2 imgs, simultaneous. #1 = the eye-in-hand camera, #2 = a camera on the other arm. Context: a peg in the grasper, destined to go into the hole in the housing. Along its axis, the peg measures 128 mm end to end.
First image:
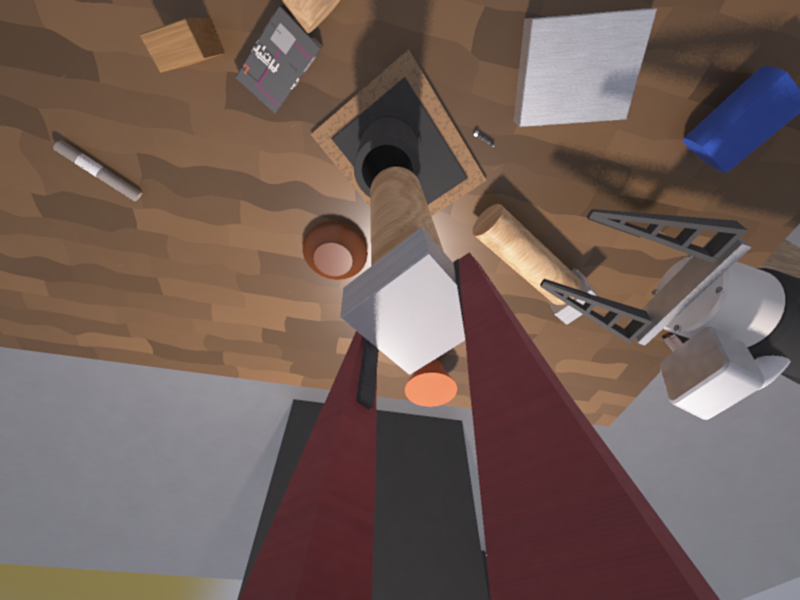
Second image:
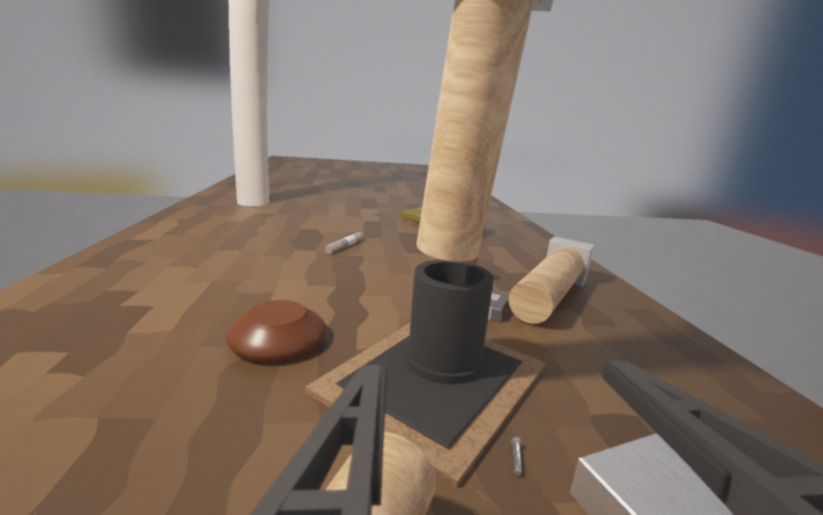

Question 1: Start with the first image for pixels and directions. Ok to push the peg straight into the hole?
No. Tilt the peg's rear end 4° left and 3° away from the camera, pivoting on its tip. Shift the peg 0.63 cm left and 0.75 cm towards the camera. Then guide it straight in.
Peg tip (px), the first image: x=395, y=193
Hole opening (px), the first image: x=387, y=171
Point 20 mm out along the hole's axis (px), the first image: x=386, y=182
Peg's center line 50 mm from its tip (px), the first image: x=401, y=226
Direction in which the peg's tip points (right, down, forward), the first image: [-0.07, -0.57, 0.82]
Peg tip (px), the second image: x=447, y=248
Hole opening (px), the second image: x=454, y=272
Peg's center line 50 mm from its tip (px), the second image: x=466, y=148
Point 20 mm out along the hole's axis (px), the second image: x=458, y=237
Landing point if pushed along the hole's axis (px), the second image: x=444, y=277
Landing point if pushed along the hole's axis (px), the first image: x=396, y=183
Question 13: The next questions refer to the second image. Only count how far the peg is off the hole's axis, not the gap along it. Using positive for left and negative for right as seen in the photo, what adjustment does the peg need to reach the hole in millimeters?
-4.7 mm
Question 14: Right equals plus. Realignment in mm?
4.7 mm
